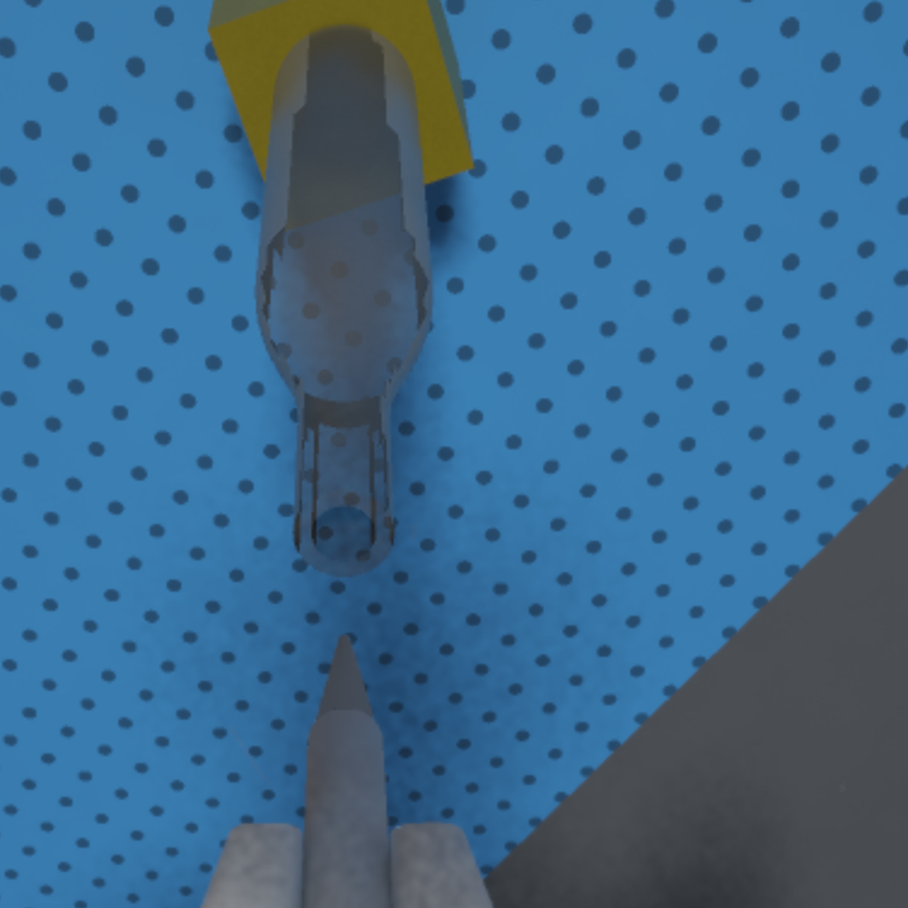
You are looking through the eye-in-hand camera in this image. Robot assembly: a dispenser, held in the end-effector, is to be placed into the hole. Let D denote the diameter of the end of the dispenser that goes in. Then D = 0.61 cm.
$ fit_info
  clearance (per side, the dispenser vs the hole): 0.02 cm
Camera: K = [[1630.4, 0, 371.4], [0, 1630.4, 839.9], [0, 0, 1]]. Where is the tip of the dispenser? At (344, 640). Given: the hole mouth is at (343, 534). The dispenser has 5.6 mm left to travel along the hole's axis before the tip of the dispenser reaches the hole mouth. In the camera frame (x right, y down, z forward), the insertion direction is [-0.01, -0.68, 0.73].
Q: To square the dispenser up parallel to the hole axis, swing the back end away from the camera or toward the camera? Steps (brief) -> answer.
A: If it were straight, the dispenser would be seen about 36° from end-on
It's seen about 22° from end-on
Its back end leans 36 - 22 = 14° toward the camera, so its leading end points away from the camera
Answer: away
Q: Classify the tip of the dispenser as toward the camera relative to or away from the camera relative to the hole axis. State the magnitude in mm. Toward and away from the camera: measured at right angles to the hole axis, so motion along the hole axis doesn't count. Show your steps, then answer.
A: Leading end at (344, 640), hole at (343, 534)
Gap along the axis ≈ 5.6 mm
Pushed straight in, it lands at (344, 608)
Its miss has a component of 74.4 px away from the camera
Scale that way ≈ 8.18 px/mm
Offset = 74.4 / 8.18 = 9.1 mm
Answer: away, 9.1 mm
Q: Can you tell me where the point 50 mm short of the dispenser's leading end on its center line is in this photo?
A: (346, 892)
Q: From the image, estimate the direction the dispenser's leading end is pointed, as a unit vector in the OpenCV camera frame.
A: [-0.02, -0.49, 0.87]
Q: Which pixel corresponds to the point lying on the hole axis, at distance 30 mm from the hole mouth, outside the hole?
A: (343, 718)
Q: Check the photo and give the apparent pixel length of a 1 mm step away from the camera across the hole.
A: 8.5
